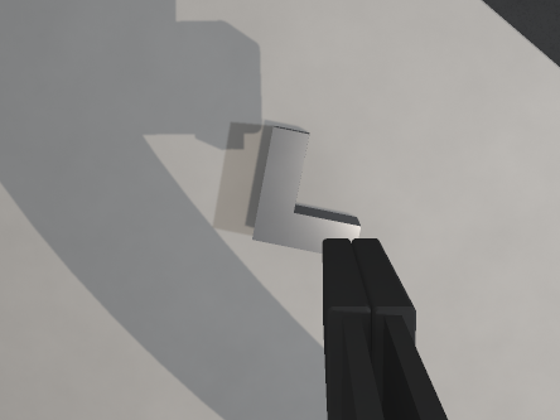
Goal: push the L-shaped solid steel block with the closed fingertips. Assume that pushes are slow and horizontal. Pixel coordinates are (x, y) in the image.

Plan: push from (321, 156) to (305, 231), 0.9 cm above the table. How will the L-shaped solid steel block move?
It slides, and turns clockwise by about 10° (seen from above).
